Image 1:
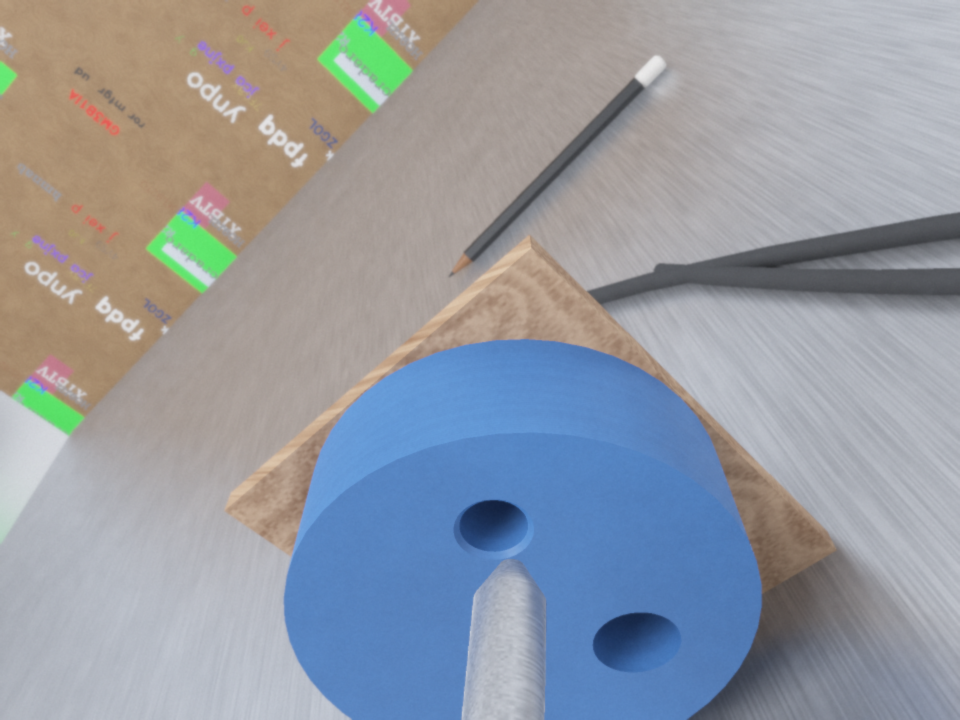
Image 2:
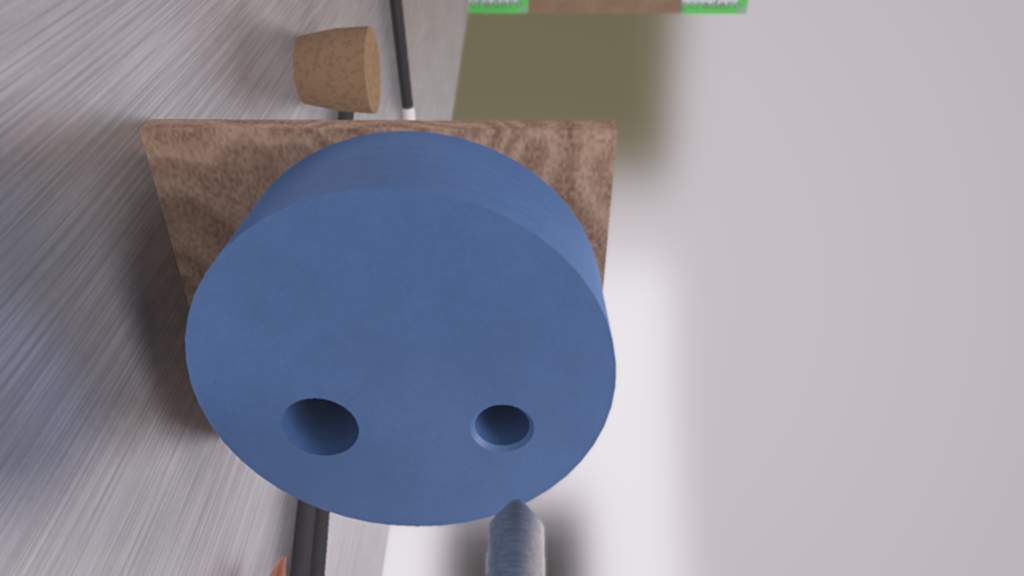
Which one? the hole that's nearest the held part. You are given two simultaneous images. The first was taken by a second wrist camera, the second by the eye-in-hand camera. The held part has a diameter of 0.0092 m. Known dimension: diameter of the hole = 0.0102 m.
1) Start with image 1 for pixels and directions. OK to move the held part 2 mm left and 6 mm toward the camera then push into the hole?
Not yet. That move goes the wrong way. Tilt the held part's back end 4° right and 6° toward the camera, pivoting on its tip. Shift the held part 2 mm left and 6 mm away from the camera. Then guide it straight in.
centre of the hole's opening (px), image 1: (493, 530)
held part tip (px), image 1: (512, 567)
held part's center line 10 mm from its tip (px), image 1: (508, 633)
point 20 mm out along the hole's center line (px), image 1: (495, 638)
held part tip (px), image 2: (516, 506)
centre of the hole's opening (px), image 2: (502, 428)
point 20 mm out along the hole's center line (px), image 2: (500, 515)
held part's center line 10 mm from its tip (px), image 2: (515, 550)
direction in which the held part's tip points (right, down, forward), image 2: [0.03, -0.41, 0.91]
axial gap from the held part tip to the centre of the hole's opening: 13 mm
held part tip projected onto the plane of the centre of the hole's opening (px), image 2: (516, 450)
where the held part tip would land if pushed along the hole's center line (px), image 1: (509, 499)
